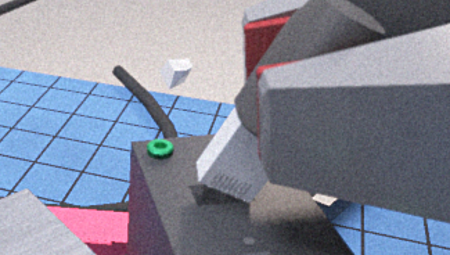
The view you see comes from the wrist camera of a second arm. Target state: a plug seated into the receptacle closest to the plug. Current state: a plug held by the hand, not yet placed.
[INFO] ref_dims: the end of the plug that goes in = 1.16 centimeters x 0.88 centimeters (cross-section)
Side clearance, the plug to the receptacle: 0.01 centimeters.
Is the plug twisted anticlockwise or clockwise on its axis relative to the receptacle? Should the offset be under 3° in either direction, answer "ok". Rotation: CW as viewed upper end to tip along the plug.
Clockwise
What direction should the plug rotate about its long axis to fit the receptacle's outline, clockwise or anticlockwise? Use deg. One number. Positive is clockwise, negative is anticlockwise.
-13
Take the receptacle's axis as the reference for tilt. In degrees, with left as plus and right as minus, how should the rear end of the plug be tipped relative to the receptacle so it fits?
+23°
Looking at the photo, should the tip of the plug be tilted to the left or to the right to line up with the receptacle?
To the right.
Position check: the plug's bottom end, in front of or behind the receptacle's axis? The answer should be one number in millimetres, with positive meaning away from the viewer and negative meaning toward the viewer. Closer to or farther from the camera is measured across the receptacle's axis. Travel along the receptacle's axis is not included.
0.1
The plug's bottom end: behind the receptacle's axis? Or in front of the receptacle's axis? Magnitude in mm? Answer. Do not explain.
Behind, 0.1 mm
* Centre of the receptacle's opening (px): [221, 192]
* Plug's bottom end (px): [222, 183]
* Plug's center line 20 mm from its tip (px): [282, 103]
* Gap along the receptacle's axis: 2.4 mm
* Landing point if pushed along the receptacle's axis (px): [220, 192]
